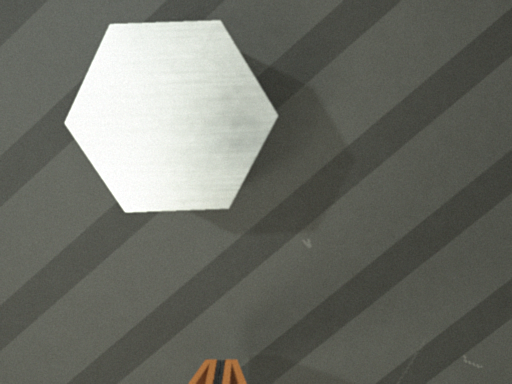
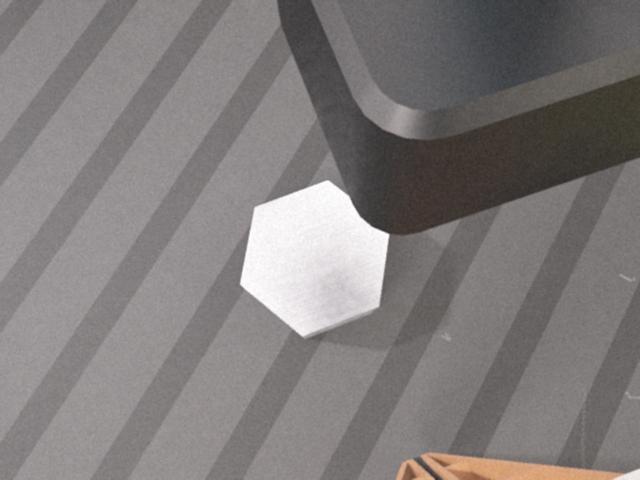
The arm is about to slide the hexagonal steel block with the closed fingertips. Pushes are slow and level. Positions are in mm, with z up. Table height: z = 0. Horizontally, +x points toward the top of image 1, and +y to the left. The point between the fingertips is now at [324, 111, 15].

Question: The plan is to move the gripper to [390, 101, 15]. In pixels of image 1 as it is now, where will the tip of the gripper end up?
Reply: [253, 151]

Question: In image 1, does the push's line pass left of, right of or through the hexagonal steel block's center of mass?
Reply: Right of it

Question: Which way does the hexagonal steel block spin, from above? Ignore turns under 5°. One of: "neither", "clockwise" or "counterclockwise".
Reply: counterclockwise
